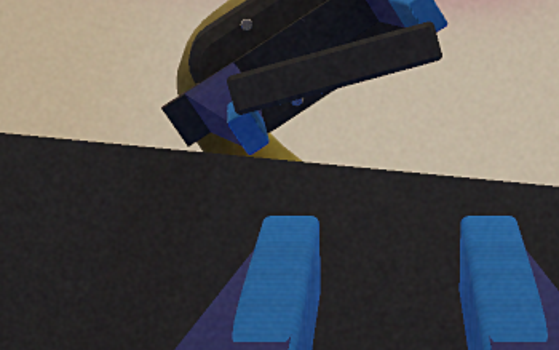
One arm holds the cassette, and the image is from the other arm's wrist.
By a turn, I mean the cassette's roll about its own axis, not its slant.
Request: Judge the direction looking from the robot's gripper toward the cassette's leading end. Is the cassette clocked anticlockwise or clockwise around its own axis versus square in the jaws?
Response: anticlockwise
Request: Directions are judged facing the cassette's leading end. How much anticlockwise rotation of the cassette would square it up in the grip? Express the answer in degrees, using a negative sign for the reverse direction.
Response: 18
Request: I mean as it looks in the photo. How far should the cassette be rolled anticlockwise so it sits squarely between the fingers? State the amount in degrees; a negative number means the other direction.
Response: 18
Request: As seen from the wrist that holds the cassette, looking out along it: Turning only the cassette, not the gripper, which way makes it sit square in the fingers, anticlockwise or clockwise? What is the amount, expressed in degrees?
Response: 18 deg clockwise
